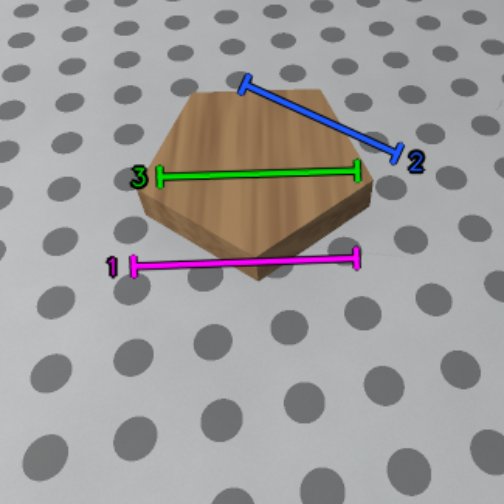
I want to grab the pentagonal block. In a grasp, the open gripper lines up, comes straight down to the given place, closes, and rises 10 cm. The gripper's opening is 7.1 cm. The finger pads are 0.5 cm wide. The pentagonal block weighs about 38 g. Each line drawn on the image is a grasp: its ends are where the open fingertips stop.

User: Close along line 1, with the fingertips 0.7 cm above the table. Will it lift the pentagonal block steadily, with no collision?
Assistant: No.
